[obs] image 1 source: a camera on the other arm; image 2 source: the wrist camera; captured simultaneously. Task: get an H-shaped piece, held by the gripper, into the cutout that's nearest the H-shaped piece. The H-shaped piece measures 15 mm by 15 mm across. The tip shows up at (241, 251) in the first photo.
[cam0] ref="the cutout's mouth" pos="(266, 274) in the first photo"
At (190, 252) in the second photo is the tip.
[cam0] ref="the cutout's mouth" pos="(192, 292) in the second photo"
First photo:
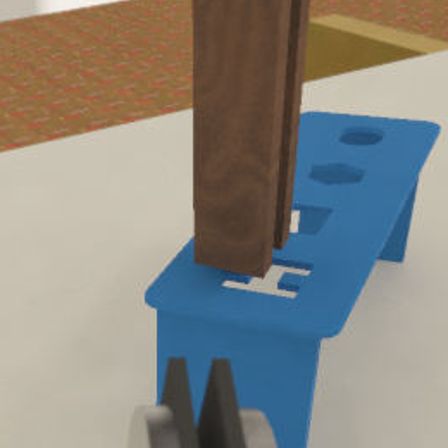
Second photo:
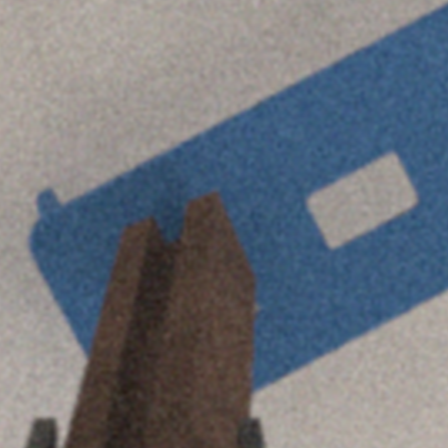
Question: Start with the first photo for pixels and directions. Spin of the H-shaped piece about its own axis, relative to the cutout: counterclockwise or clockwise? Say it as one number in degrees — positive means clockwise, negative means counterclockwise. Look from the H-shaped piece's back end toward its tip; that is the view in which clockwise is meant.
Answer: 3.4
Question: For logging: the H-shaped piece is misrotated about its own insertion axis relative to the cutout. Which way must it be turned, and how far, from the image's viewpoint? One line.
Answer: counterclockwise 3.4 degrees
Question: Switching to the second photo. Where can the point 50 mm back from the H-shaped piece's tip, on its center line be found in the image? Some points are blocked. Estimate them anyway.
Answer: (170, 384)
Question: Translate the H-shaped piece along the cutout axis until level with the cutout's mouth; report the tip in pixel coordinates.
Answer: (188, 248)
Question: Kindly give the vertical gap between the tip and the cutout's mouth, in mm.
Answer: 3 mm
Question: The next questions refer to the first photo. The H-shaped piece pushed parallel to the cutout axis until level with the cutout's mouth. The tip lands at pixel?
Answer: (240, 264)
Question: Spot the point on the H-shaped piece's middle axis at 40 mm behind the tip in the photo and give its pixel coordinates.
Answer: (249, 64)
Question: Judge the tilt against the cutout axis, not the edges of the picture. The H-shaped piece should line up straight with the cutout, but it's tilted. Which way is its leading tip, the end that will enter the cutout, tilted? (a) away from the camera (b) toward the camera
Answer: a
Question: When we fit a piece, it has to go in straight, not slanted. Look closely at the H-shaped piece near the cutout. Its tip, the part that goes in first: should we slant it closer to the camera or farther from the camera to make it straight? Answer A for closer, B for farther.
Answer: A
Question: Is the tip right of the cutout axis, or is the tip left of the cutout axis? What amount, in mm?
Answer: left, 5 mm
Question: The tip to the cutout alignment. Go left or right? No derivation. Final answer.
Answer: right
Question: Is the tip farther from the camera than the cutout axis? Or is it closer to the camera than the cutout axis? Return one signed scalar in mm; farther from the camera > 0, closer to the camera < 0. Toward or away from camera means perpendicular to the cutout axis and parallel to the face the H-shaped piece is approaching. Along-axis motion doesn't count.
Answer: 4
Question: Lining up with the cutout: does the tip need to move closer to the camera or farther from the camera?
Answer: closer
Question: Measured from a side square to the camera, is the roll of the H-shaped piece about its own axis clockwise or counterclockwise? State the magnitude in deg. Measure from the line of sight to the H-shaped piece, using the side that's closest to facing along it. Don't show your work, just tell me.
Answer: clockwise, 20.4°
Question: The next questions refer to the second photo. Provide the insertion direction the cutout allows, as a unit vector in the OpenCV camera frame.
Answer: [-0.10, -0.14, 0.98]
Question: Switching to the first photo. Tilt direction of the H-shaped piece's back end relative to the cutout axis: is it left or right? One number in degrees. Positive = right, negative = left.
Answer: -1.1
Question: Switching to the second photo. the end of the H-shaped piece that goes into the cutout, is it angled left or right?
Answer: right
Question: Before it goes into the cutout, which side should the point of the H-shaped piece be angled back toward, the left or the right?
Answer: It should be angled back toward the left.
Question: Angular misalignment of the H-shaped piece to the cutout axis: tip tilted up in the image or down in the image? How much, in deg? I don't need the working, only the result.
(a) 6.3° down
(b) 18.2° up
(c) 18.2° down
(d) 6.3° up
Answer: d
